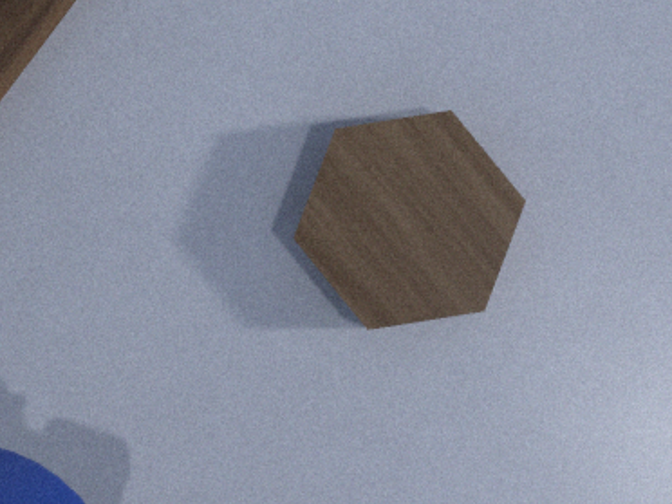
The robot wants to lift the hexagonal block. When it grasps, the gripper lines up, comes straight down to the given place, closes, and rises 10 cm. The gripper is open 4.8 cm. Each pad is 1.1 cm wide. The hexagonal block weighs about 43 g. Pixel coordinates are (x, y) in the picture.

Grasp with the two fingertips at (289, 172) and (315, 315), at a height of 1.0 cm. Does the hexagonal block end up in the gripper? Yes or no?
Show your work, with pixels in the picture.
Way in: clear.
The fingers overlap it by 0.9 cm from their tips.
They meet a corner or a slope.
That's too steep for friction to hold.
Answer: No
